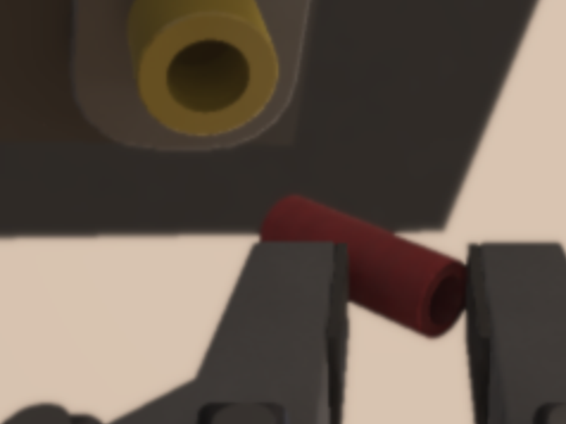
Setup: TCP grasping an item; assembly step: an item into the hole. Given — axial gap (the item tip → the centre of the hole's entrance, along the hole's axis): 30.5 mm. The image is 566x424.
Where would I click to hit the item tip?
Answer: [286, 231]
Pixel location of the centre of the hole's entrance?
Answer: [208, 76]
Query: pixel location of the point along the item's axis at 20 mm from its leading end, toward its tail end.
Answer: [420, 289]
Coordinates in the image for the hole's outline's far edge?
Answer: [219, 110]
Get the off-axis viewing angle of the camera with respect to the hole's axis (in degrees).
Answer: 30°
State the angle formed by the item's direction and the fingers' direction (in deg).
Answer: 49°
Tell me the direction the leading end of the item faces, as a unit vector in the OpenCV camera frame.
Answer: [-0.76, -0.24, 0.61]
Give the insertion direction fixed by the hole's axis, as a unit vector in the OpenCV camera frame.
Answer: [-0.28, -0.53, 0.80]
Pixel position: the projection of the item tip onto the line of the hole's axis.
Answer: [246, 210]
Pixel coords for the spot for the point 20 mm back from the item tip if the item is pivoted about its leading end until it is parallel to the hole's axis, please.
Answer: [325, 351]
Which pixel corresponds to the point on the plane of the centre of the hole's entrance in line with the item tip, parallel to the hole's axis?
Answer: [243, 97]
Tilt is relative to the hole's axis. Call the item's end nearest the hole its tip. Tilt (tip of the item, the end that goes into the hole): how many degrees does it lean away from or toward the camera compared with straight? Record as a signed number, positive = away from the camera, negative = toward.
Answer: 3°
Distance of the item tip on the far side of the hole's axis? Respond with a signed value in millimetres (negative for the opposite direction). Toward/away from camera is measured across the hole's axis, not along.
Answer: 4.6
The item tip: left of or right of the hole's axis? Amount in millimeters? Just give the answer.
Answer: Right, 3.6 mm
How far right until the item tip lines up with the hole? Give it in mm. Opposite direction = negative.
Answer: -3.6
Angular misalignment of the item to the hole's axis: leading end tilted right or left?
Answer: Left
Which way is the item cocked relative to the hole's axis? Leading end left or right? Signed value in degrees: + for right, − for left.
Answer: -34
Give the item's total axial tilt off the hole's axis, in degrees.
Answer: 34°
